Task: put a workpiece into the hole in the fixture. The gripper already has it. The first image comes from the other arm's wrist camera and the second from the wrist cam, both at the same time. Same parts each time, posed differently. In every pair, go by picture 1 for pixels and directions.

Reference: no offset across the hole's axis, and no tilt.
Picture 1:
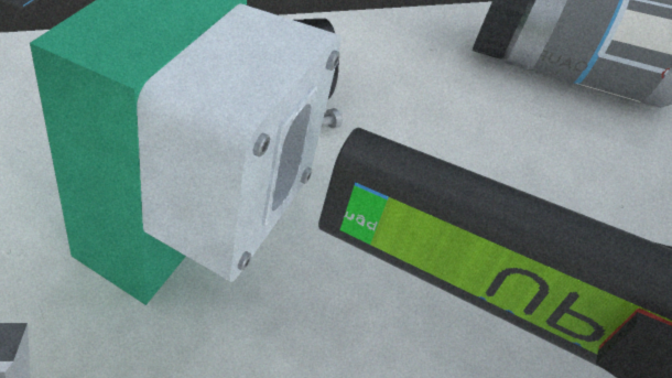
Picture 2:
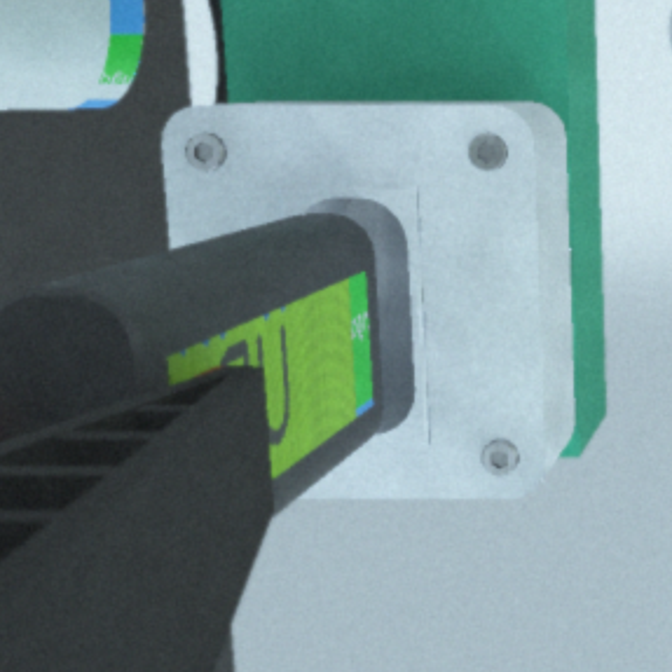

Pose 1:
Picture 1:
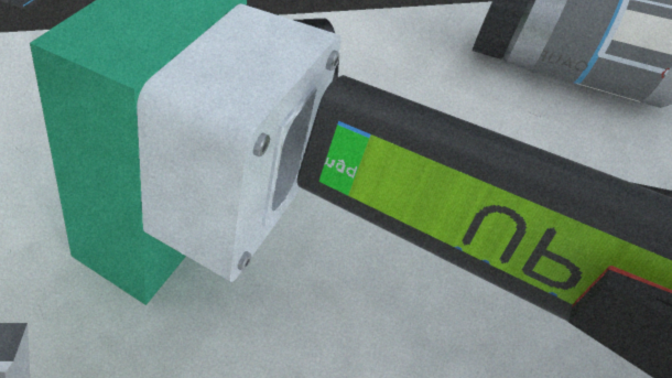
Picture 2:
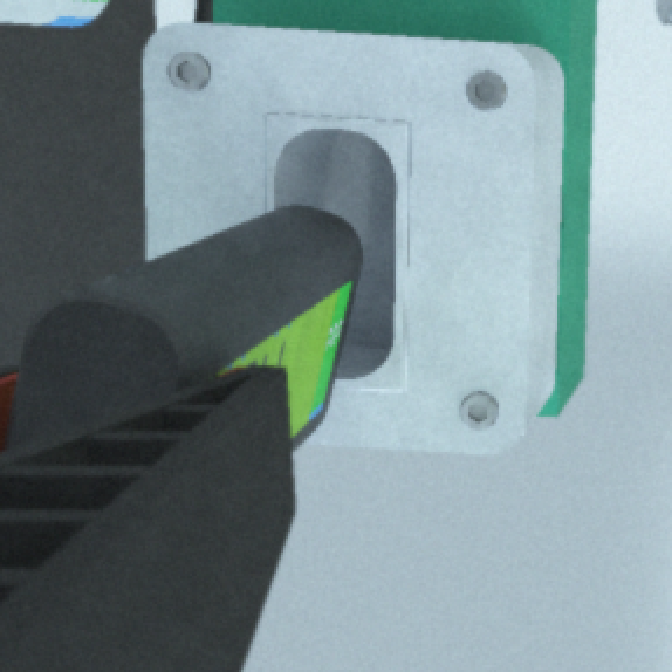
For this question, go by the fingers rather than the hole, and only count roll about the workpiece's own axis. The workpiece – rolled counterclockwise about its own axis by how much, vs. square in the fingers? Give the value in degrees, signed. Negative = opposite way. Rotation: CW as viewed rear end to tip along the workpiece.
-16.3
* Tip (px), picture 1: [318, 132]

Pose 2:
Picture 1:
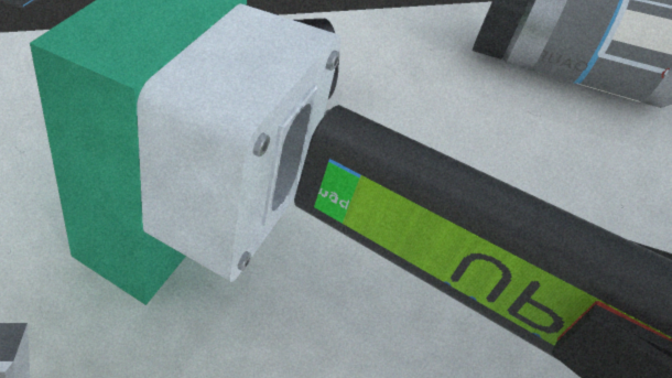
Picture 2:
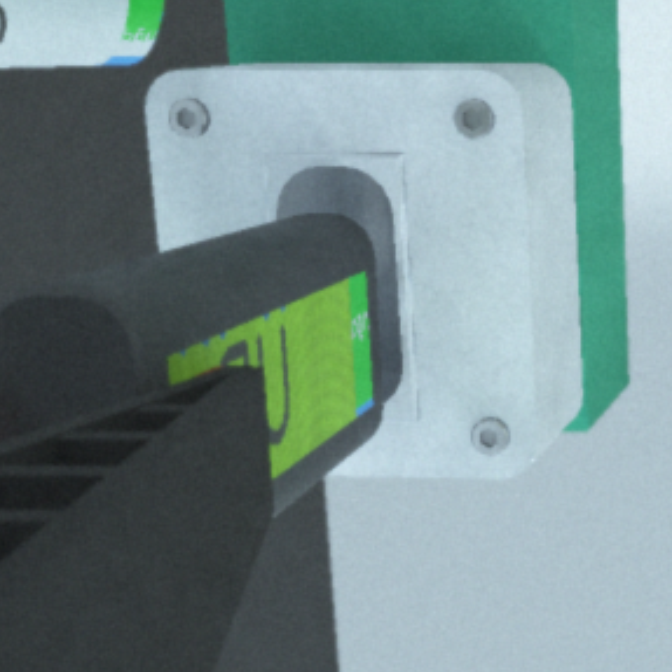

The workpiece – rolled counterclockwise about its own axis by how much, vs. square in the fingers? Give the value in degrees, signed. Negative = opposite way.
0.0
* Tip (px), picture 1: [314, 156]

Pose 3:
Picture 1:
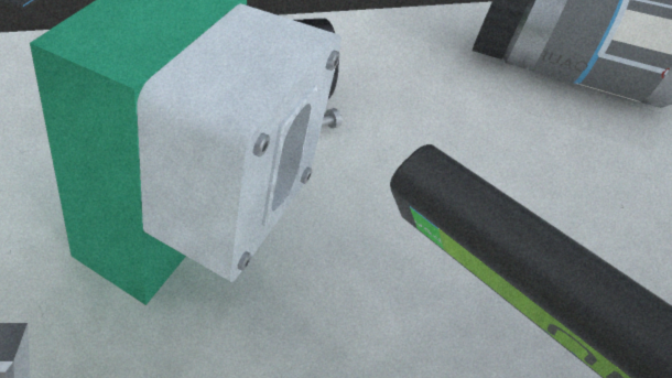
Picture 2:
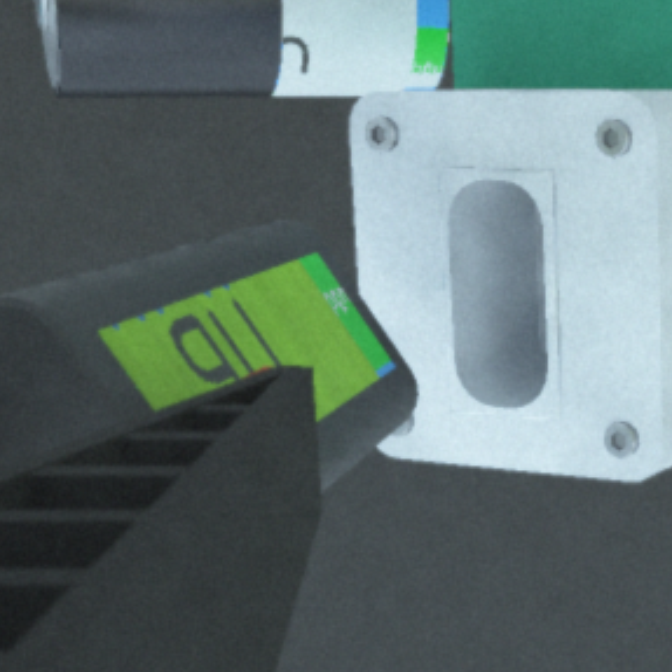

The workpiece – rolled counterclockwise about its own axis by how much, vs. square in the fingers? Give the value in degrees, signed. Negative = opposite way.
32.0
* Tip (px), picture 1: [414, 182]

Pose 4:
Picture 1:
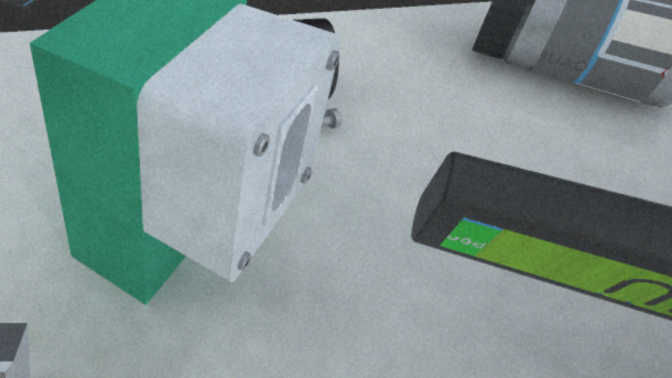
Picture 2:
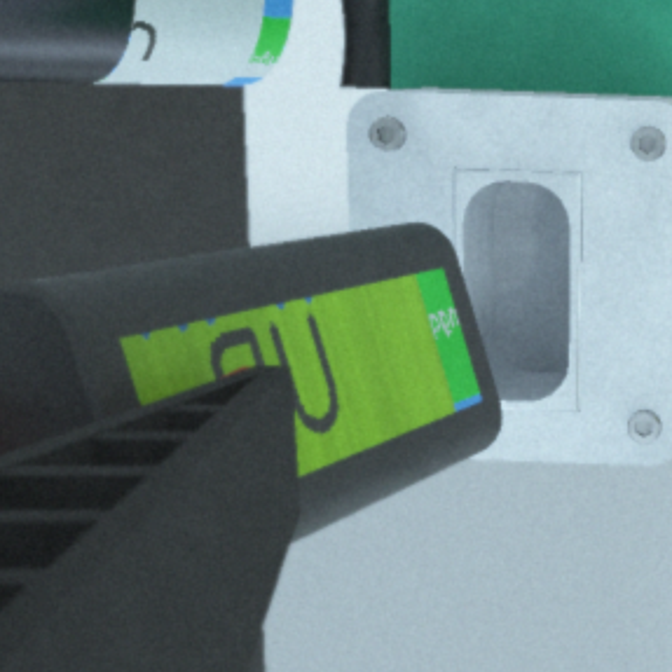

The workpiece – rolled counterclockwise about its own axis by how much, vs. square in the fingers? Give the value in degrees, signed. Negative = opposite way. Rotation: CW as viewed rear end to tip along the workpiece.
15.4
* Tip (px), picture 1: [429, 198]
